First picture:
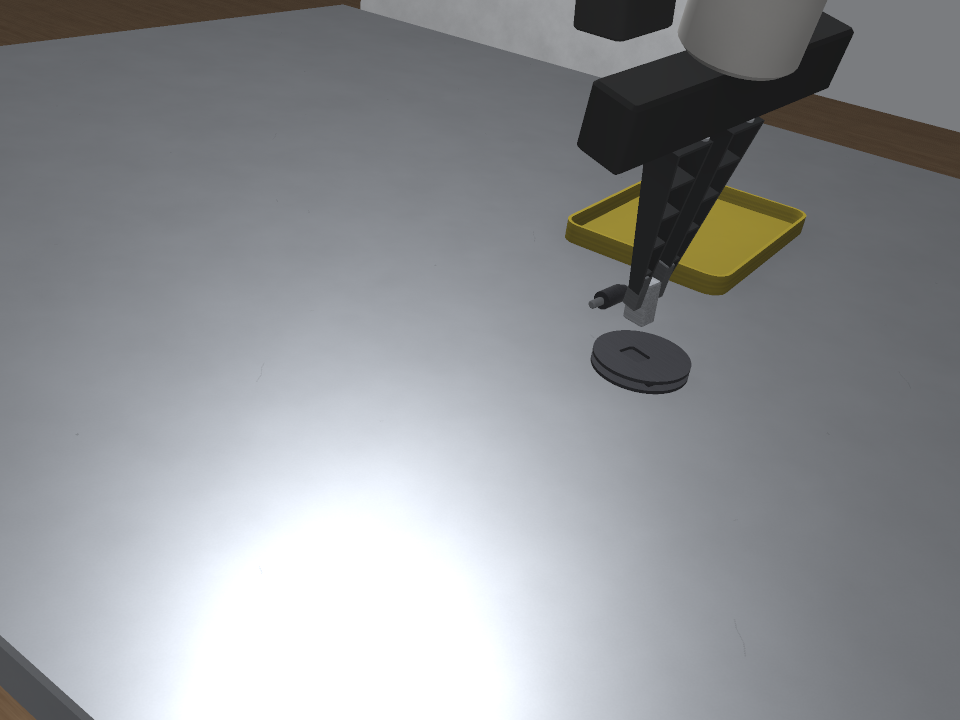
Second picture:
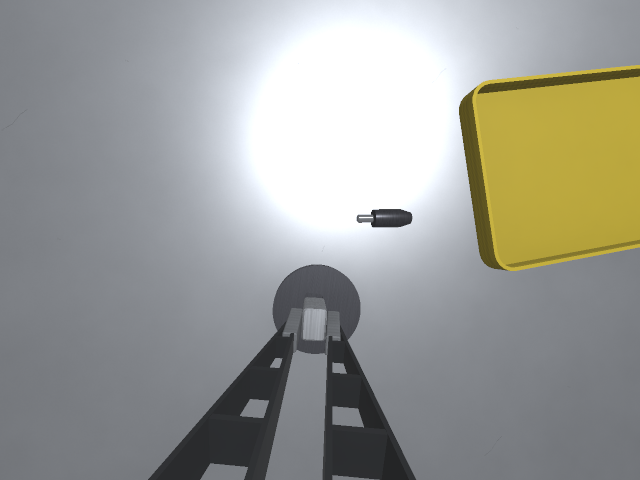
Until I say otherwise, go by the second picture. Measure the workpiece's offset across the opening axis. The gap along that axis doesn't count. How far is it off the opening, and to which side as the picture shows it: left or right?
1.2 mm to the left

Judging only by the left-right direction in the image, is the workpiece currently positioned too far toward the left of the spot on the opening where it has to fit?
Yes

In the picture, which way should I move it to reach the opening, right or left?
right

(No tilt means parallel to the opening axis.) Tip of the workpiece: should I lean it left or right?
Left.

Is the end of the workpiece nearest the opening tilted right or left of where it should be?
right

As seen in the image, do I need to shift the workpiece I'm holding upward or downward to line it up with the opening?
downward
